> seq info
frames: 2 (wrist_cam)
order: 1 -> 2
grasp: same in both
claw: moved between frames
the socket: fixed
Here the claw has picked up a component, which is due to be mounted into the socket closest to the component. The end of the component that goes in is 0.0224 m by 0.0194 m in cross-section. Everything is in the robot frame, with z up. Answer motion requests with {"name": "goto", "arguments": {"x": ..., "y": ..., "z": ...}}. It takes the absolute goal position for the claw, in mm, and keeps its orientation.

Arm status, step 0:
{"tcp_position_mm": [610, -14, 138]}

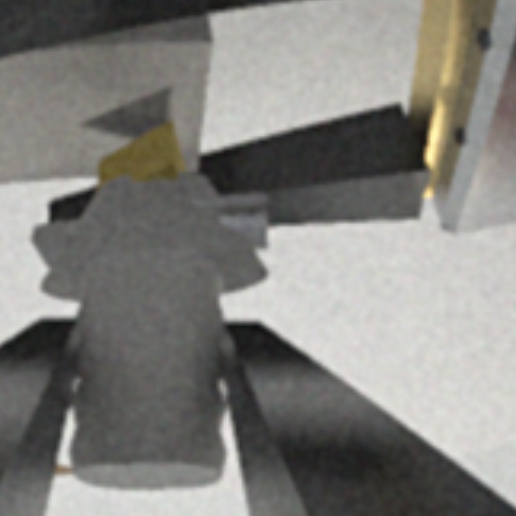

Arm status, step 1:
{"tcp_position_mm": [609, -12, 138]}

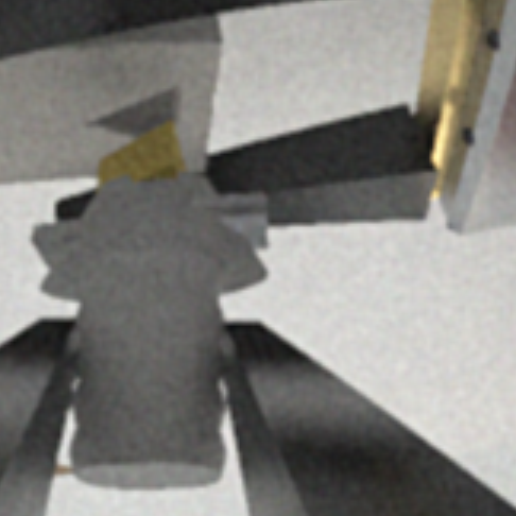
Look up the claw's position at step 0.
[610, -14, 138]
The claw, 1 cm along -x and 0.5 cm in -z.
{"name": "goto", "arguments": {"x": 599, "y": -12, "z": 133}}
